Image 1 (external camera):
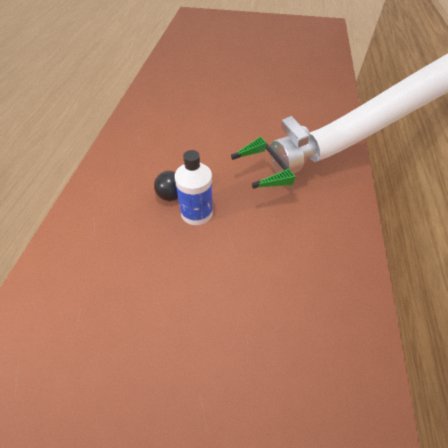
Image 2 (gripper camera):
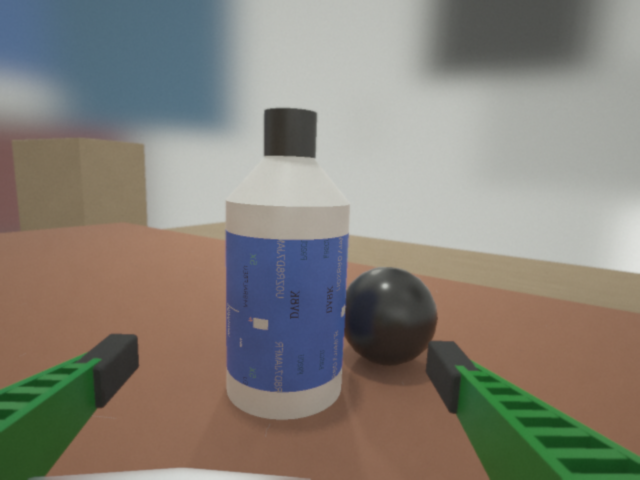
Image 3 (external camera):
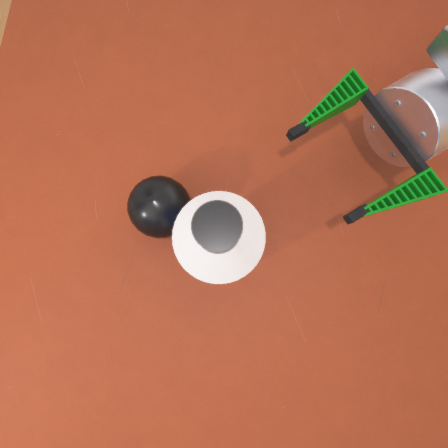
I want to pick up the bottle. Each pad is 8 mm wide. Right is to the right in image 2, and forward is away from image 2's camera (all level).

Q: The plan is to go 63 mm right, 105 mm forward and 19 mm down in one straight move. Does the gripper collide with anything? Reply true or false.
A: true
